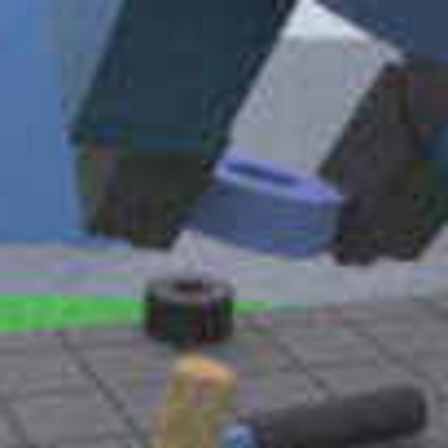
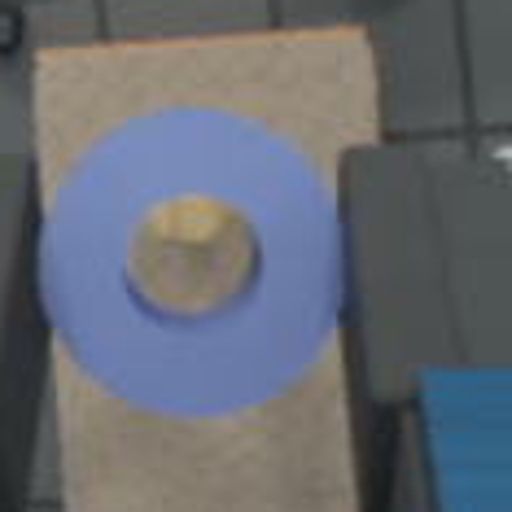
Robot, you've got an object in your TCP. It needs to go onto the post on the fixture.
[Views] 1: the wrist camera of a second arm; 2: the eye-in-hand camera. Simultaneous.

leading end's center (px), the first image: (245, 230)
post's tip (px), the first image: (207, 368)
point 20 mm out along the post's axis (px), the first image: (233, 264)
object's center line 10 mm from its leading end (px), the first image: (261, 174)
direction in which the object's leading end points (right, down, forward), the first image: [-0.22, 0.91, 0.36]
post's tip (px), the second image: (187, 200)
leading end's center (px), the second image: (187, 248)
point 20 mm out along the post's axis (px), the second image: (187, 222)
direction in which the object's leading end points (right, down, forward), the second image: [-0.01, -0.02, 1.00]
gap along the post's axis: 27.0 mm
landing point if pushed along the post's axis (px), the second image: (187, 214)
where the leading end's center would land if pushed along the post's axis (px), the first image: (210, 372)
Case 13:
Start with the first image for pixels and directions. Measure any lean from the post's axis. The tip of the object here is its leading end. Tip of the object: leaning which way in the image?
Left
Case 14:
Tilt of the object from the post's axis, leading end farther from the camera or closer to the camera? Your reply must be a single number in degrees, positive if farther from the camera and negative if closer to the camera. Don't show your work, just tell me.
-1
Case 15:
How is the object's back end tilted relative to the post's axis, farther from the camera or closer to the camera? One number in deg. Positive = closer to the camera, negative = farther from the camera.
-1
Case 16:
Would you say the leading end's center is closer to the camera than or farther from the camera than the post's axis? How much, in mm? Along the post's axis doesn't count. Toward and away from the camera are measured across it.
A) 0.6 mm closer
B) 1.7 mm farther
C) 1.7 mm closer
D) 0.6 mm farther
C
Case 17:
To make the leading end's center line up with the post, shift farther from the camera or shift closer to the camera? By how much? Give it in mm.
1.7 mm farther
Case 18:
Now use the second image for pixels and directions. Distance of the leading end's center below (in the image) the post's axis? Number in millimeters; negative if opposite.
1.8
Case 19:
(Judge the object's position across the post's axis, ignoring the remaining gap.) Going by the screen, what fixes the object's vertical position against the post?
Bring it higher
